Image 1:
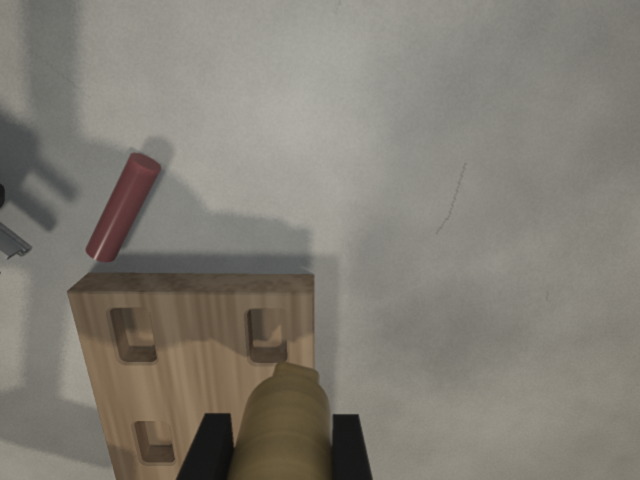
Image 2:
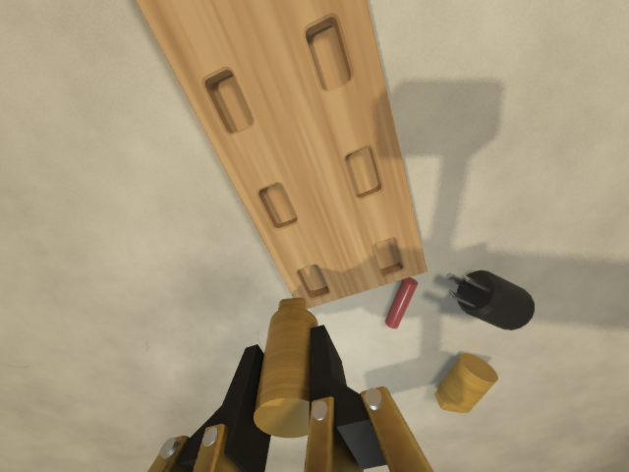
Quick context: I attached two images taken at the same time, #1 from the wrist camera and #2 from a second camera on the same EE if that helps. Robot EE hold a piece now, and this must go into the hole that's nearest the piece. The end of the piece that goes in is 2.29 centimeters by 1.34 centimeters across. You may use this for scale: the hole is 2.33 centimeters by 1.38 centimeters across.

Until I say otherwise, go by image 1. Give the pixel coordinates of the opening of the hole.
(267, 338)

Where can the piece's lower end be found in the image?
(289, 394)

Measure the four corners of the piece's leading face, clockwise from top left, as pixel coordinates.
(278, 359), (319, 370), (299, 427), (260, 418)

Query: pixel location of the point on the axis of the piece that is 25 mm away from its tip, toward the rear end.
(282, 461)

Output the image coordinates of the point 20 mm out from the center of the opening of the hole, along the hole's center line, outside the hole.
(259, 377)

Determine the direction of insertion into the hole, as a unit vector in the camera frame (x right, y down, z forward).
[0.00, -0.38, 0.92]

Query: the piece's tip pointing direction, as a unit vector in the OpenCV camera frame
[0.00, -0.29, 0.96]

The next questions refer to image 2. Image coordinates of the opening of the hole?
(313, 282)

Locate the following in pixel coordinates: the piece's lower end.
(294, 313)

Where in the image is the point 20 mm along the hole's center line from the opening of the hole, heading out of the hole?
(313, 304)

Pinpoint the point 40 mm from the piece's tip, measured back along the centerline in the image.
(290, 396)

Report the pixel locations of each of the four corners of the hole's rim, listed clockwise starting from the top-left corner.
(295, 271), (317, 264), (330, 293), (310, 300)

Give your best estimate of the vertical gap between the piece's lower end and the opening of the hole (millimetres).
25 mm

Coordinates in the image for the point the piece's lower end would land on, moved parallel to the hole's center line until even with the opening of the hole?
(298, 284)

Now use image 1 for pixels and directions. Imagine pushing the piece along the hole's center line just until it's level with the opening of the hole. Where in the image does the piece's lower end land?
(294, 343)

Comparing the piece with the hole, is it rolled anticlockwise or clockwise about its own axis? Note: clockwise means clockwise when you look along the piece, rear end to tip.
clockwise

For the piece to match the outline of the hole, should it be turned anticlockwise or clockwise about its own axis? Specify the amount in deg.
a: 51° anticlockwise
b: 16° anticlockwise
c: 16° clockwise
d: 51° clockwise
b

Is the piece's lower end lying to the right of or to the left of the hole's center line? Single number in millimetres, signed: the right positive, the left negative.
10

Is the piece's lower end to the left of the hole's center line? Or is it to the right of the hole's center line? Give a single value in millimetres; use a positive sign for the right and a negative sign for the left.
10

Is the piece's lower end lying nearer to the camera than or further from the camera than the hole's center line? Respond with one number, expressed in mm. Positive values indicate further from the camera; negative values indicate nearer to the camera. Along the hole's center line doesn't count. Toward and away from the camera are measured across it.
1

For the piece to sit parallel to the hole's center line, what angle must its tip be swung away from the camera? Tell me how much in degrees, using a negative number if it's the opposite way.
-5

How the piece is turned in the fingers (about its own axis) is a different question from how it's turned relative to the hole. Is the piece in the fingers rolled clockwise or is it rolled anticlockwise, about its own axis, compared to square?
clockwise

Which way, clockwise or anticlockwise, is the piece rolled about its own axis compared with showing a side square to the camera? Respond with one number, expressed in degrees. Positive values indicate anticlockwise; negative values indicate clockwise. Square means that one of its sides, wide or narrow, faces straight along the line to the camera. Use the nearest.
-10
